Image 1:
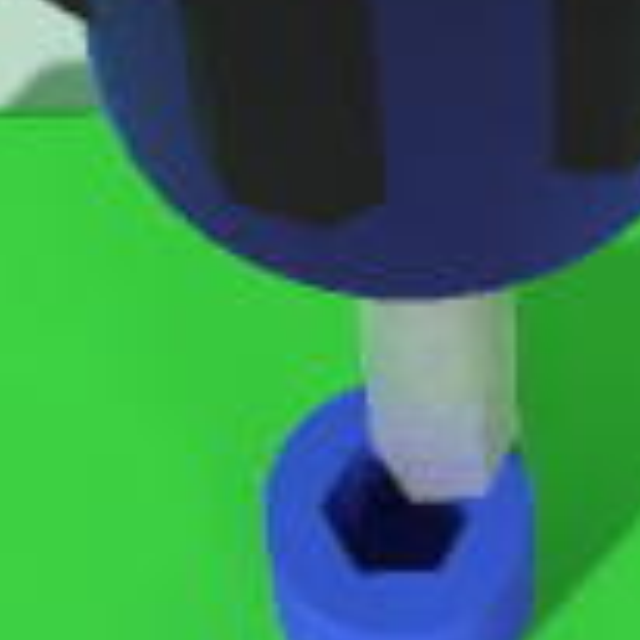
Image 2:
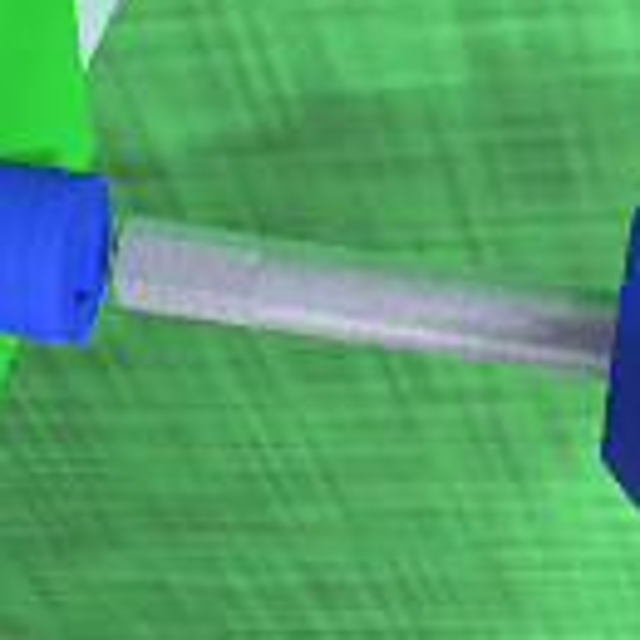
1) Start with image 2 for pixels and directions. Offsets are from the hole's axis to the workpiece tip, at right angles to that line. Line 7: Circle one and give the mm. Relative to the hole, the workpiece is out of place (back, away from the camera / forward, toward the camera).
Back, away from the camera, 2.8 mm
